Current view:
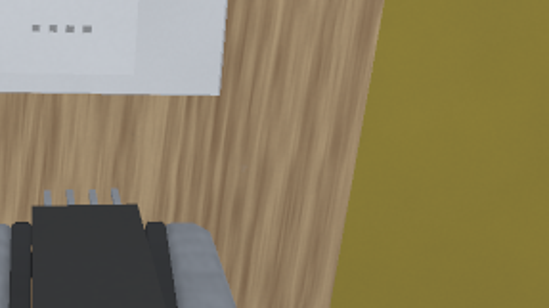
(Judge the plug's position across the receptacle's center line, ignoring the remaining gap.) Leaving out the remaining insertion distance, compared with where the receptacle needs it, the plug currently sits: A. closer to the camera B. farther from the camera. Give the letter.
B
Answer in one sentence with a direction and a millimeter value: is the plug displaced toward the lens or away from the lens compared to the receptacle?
It is displaced 3.0 mm away from the lens.
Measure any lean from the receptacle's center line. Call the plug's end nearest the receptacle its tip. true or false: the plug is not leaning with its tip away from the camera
false
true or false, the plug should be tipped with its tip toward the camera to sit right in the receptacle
true
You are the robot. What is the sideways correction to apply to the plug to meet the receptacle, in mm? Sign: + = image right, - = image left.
-0.9 mm
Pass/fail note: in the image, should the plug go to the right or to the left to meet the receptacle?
To the left
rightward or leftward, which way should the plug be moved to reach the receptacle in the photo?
leftward
